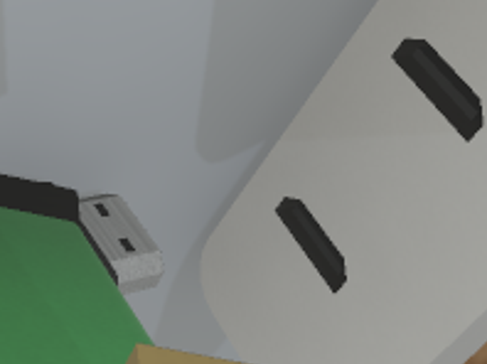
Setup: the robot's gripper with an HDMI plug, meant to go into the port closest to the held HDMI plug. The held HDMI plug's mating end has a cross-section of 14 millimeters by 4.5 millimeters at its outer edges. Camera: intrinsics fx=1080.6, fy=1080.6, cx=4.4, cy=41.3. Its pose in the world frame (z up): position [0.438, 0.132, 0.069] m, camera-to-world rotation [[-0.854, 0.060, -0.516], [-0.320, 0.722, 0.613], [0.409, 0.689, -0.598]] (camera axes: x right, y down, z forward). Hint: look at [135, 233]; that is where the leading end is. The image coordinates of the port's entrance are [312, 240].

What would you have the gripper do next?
Turn the HDMI plug 5.5° clockwise, as seen from its back end. Move the HDMI plug 0.55 cm down in the image and 0.32 cm toward the camera. Then guide it straight in.

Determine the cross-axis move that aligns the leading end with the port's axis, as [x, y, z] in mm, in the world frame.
[0.0, 0.0, 6.4]

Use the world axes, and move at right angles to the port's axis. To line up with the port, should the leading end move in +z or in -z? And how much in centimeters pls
+z, 0.64 cm

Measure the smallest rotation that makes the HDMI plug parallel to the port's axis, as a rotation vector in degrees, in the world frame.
[0, 1, -1]

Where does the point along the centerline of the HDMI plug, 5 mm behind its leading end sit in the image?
[104, 240]

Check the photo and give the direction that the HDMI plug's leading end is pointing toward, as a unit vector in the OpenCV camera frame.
[0.86, -0.08, 0.51]

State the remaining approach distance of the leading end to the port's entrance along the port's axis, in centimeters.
2.74 cm

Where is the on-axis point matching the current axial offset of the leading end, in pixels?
[159, 273]

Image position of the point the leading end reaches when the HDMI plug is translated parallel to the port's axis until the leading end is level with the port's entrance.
[287, 204]
